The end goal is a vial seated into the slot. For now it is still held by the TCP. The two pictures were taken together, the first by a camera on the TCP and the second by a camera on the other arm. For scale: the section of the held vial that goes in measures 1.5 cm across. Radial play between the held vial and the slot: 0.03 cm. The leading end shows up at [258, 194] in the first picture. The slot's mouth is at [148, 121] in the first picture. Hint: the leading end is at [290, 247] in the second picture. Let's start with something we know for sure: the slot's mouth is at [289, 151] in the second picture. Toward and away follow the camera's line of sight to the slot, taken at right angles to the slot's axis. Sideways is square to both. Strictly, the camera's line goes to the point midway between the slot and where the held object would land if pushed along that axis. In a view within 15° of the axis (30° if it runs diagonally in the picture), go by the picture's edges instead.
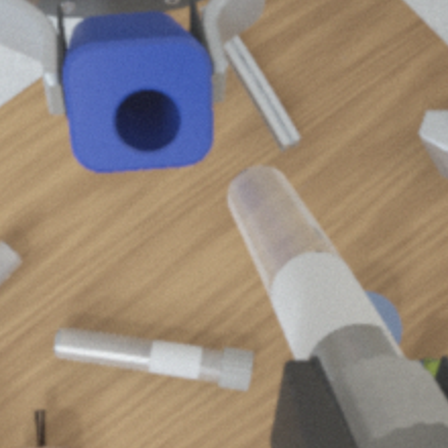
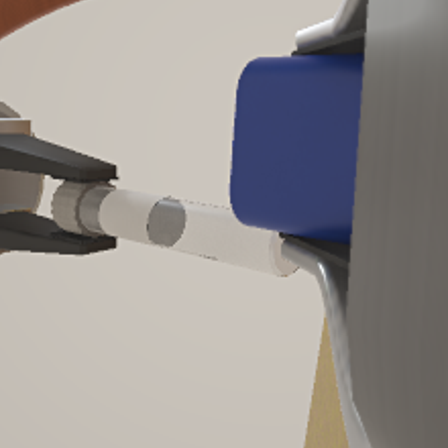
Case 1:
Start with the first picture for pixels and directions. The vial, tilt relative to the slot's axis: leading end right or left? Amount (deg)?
0.0°

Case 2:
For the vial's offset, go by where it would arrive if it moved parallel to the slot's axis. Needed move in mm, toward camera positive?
24.1 mm

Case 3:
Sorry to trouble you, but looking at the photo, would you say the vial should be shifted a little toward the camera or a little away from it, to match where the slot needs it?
toward
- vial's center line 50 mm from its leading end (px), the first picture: [319, 302]
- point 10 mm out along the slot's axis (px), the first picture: [151, 133]
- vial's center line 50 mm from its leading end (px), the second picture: [157, 220]
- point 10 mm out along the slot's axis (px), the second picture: [254, 148]
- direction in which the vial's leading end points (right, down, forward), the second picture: [0.78, 0.05, -0.63]
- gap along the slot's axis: 0.98 cm
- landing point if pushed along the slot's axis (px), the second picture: [323, 254]
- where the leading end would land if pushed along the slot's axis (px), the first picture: [249, 179]

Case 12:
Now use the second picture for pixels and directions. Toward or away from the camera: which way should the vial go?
Toward the camera

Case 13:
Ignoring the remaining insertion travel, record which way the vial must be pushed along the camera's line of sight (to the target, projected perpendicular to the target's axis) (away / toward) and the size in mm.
Toward, 18.9 mm
